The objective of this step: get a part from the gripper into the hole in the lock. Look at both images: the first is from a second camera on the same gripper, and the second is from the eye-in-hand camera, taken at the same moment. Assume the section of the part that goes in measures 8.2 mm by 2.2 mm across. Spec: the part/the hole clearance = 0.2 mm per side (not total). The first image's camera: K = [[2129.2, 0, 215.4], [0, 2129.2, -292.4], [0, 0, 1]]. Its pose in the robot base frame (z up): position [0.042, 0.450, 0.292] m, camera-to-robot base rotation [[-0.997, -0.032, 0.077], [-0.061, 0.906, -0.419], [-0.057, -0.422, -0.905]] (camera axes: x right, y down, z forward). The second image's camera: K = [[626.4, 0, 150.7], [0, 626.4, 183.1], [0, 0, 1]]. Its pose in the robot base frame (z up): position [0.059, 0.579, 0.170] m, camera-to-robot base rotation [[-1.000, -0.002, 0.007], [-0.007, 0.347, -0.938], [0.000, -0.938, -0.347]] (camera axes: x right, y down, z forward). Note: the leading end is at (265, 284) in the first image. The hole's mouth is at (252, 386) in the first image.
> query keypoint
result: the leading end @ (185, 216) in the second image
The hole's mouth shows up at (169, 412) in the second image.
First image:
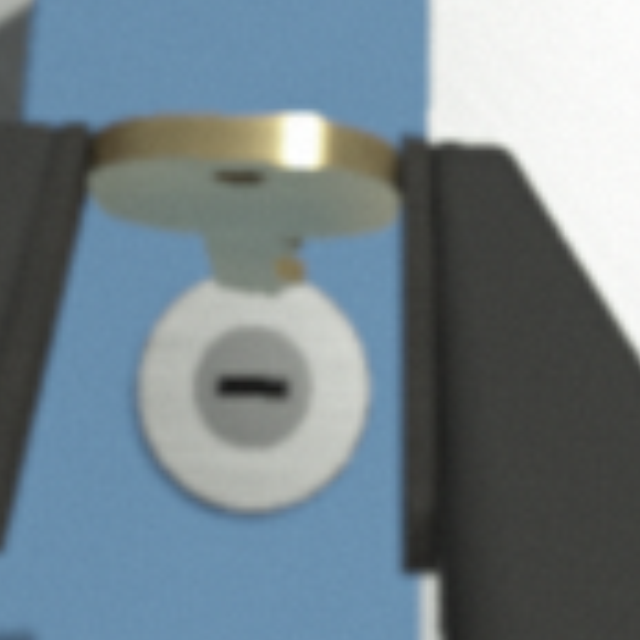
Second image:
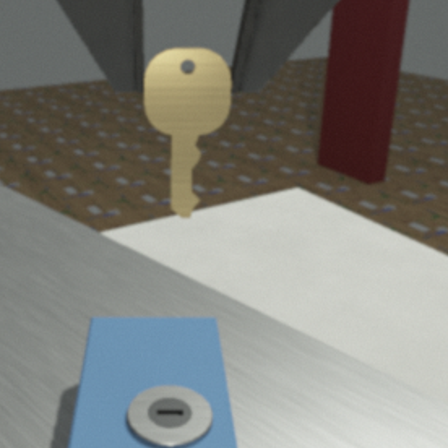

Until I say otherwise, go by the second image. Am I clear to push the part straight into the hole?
Not yet. Tilt the part's back end 2 deg to the near side, pivoting on its leading end. Move the part 3.8 mm left. Then slide it straight in.
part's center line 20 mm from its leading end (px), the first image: (254, 229)
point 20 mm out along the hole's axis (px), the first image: (245, 362)
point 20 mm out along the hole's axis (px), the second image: (170, 359)
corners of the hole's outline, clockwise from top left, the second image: (156, 409), (183, 409), (183, 415), (156, 415)
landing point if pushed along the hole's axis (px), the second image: (181, 412)
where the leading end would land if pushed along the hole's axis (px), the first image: (285, 386)
